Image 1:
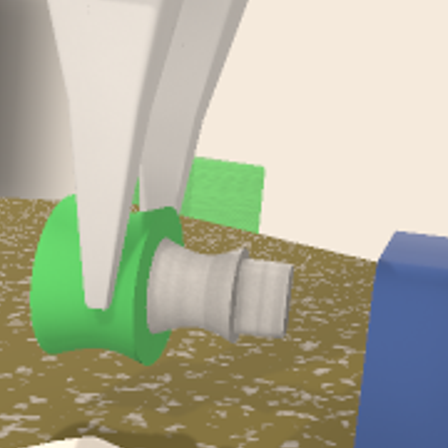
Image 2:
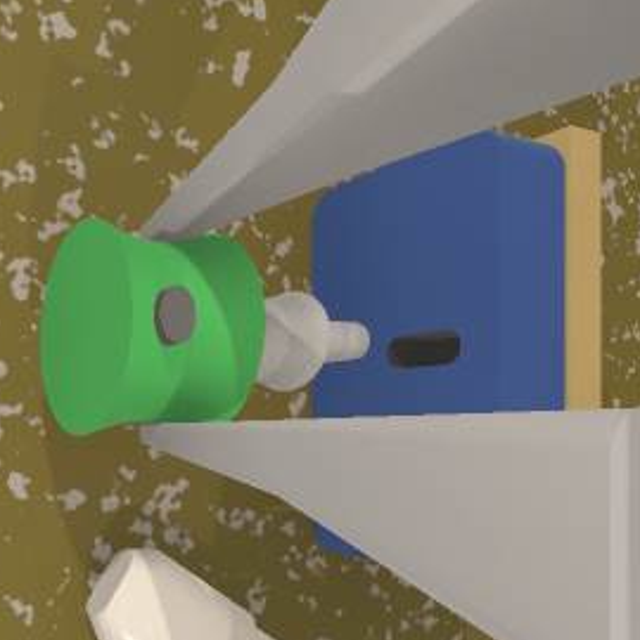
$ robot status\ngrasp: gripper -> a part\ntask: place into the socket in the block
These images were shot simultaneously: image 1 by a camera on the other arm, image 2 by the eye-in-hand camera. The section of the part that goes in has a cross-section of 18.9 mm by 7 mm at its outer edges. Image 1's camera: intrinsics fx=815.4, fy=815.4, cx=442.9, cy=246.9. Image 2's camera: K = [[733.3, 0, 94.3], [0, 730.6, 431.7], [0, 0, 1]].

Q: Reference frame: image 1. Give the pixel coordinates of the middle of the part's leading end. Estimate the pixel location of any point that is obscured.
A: (288, 301)

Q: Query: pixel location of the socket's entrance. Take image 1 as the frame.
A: (380, 313)

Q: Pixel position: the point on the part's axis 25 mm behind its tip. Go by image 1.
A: (187, 289)

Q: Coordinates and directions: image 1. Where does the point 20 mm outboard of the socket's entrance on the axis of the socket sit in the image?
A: (300, 303)

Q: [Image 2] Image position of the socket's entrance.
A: (421, 350)

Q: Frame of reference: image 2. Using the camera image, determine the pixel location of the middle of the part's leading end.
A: (335, 344)

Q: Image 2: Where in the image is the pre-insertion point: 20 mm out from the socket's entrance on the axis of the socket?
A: (348, 345)

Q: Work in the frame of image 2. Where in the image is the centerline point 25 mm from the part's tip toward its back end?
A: (229, 338)

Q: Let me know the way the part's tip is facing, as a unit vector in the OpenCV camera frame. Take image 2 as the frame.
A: [0.92, 0.00, 0.40]

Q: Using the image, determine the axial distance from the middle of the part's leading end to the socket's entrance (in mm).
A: 23

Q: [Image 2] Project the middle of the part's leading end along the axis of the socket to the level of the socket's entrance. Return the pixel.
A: (421, 350)

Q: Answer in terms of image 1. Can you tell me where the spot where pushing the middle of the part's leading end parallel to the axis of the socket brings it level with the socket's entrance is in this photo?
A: (380, 313)

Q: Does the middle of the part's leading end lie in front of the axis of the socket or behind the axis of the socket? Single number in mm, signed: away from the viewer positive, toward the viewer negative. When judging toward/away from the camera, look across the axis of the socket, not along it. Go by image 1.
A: 0

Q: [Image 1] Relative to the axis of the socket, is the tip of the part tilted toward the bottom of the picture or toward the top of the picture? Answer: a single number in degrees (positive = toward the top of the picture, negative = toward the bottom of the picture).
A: 0
